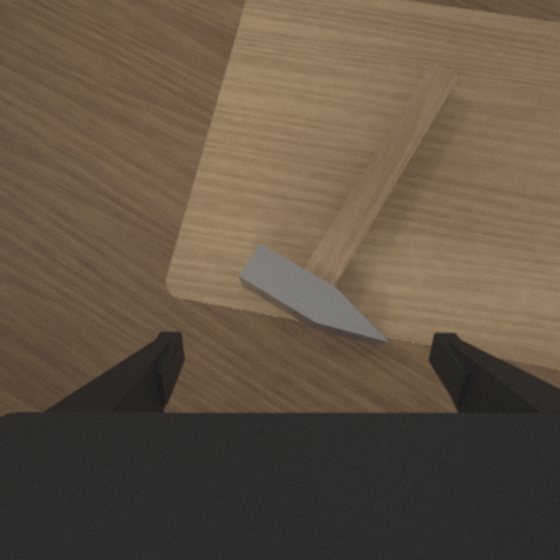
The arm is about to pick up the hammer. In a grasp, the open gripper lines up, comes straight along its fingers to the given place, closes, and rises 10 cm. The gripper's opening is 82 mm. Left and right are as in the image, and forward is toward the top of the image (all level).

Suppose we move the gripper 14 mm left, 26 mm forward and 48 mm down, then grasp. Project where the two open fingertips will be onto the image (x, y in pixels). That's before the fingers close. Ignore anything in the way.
[184, 300] and [354, 300]

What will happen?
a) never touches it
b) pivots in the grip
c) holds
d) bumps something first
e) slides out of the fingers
a
